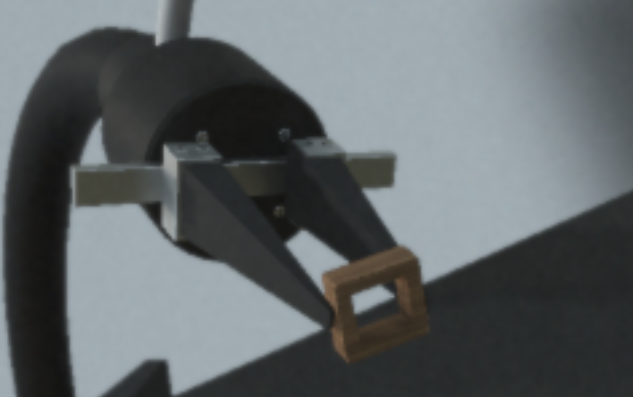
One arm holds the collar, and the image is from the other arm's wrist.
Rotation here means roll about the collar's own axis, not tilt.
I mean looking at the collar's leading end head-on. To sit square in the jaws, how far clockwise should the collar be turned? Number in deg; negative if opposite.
14.7

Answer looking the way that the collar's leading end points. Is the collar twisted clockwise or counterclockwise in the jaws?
clockwise

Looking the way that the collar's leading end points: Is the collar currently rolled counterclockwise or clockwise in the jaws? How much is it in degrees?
14.7° clockwise
